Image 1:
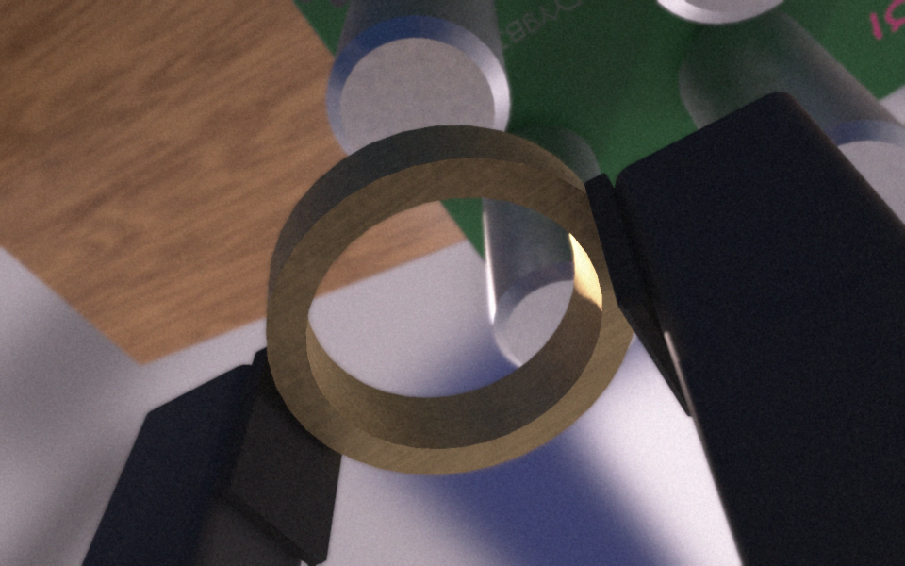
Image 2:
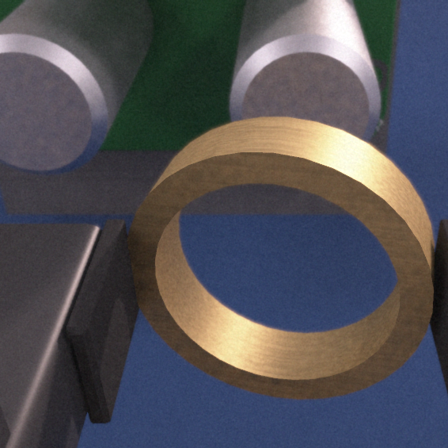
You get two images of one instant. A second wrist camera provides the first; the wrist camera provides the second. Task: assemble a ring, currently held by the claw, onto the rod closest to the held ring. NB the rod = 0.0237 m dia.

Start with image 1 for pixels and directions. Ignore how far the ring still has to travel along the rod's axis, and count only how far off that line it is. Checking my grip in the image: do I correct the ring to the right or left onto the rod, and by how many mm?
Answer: Left, 3.1 mm
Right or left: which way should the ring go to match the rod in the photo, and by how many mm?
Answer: Left, 3.1 mm
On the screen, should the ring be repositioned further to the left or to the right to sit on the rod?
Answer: It should be repositioned further to the left.
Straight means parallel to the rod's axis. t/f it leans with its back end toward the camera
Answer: true
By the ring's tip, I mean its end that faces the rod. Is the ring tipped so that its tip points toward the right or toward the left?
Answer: Its tip points toward the left.
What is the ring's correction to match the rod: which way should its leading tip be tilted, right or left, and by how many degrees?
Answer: Right, 9 degrees
